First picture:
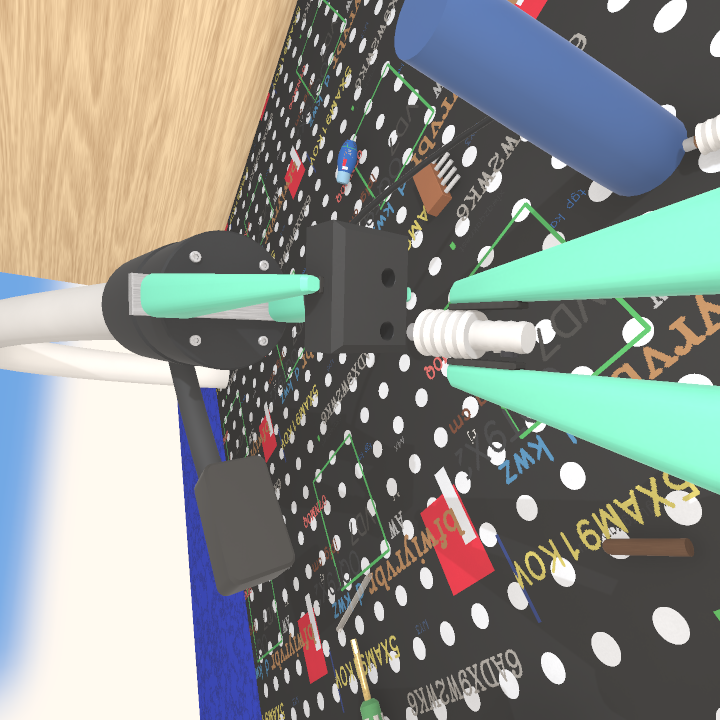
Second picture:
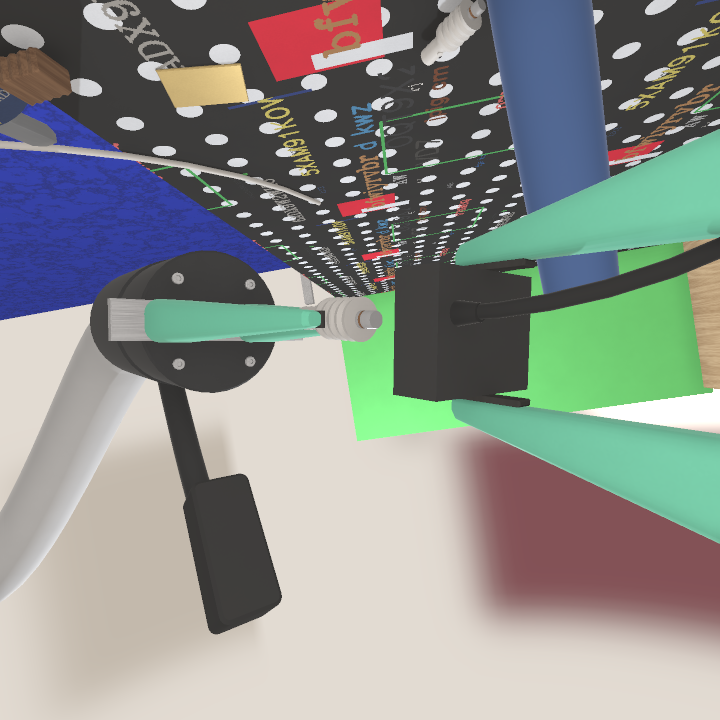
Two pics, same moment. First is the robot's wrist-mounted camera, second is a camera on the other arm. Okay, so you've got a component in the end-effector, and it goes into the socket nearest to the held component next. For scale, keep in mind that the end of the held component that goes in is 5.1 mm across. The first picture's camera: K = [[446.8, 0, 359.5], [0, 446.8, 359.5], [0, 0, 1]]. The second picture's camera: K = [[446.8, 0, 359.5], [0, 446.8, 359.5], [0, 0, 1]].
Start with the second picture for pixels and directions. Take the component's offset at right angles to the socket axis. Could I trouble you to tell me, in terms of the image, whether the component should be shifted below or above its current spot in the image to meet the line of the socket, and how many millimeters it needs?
Above, 1.1 mm
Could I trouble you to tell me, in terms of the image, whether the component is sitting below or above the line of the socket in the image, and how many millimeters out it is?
Below, 1.1 mm
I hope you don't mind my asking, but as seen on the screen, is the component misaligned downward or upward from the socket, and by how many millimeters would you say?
Downward, 1.1 mm
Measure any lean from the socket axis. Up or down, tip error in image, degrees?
Down 2°
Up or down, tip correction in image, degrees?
Up 2°
